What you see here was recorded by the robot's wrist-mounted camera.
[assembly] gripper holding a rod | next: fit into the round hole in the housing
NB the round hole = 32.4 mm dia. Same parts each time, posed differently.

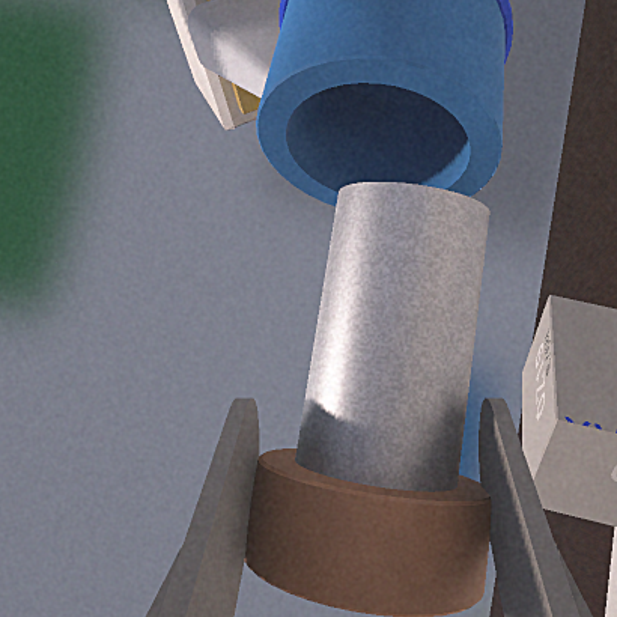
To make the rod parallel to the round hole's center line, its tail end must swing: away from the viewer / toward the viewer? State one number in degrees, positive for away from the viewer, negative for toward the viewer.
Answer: -21
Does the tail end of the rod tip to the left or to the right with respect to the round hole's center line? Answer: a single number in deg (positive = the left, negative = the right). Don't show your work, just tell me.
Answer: +1
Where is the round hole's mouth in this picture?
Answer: [377, 149]

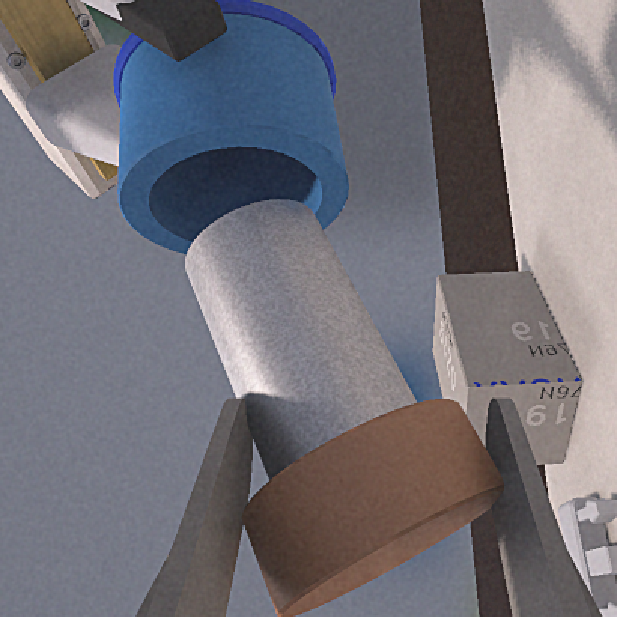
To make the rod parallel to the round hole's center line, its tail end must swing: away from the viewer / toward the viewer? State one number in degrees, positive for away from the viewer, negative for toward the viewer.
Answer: +3
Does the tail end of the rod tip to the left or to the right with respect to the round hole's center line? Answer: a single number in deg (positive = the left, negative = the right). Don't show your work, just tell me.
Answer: -17
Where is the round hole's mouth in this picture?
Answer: [238, 202]

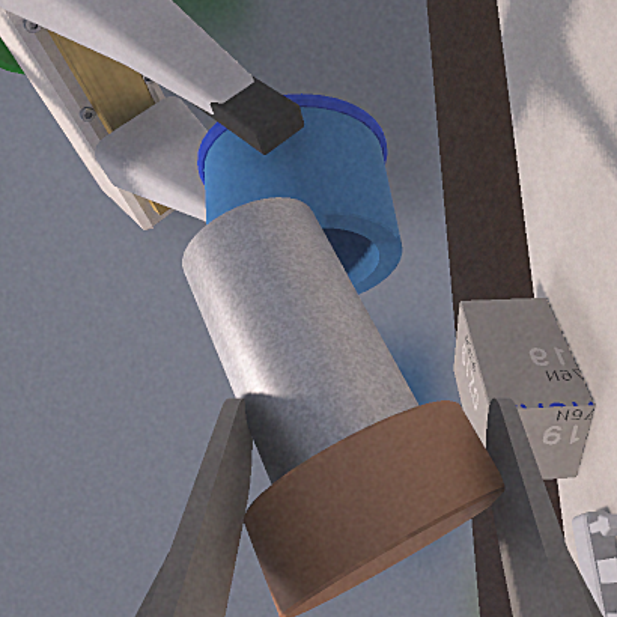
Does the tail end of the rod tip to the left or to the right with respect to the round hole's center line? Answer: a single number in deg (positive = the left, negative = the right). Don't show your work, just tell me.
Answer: -18
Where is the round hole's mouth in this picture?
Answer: [307, 266]

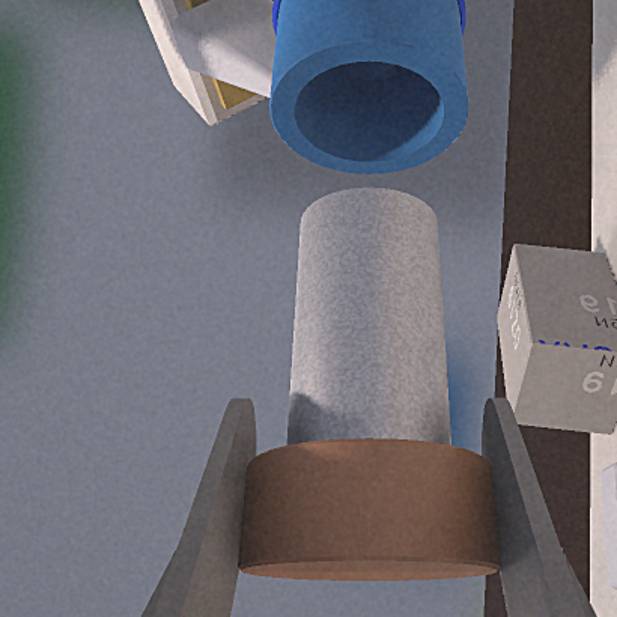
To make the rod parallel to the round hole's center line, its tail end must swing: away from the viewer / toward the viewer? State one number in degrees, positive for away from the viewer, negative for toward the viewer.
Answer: 0
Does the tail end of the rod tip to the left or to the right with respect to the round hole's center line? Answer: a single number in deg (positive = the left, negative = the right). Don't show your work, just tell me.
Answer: 0
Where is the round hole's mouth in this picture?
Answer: [369, 116]
